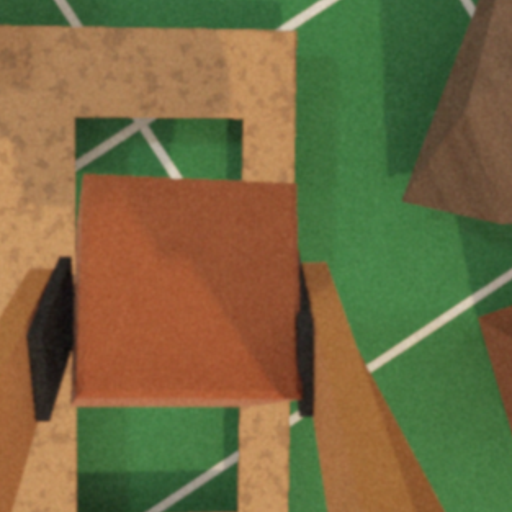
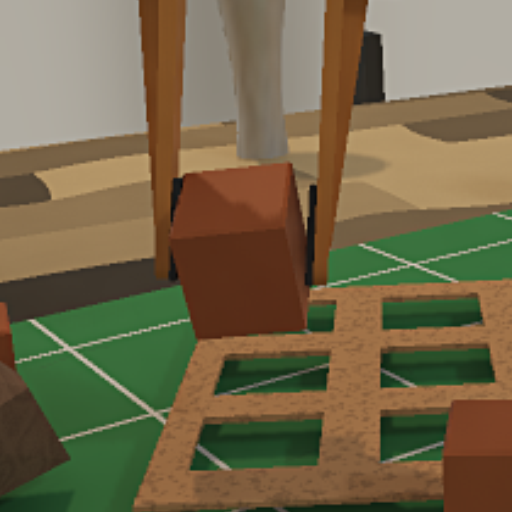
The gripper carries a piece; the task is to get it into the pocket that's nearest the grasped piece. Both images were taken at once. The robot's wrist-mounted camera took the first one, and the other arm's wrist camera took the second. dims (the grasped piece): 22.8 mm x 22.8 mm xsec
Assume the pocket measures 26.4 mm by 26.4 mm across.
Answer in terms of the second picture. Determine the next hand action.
Swing the piece's tail end 6.9° to the right and 19.4° further from the camera, pivoting on its leading end. Roll it 2.0° anticlockwise, as seen from its tail end. Move the piece 2.1 mm to the left and 12.1 mm nearer to the camera. Then slide it straight in.

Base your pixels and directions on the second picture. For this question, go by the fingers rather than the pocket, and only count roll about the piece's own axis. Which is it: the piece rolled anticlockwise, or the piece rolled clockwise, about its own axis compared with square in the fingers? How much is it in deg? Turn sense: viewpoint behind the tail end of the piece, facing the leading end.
1.0° clockwise
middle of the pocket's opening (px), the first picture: (159, 201)
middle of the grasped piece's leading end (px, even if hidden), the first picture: (161, 316)
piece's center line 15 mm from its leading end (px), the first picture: (176, 300)
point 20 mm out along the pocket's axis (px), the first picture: (164, 217)
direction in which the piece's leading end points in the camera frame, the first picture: [-0.17, 0.24, 0.96]
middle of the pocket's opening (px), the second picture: (257, 440)
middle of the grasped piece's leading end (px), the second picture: (256, 302)
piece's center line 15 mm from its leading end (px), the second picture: (243, 246)
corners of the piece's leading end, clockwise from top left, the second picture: (212, 276), (308, 267), (303, 330), (201, 340)
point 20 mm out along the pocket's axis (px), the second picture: (250, 350)
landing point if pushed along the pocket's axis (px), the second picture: (265, 416)
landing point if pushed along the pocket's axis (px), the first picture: (155, 278)

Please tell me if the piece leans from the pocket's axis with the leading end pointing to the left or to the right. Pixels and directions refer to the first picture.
left

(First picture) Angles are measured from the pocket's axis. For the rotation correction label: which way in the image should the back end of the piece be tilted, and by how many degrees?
Left, 4.7°
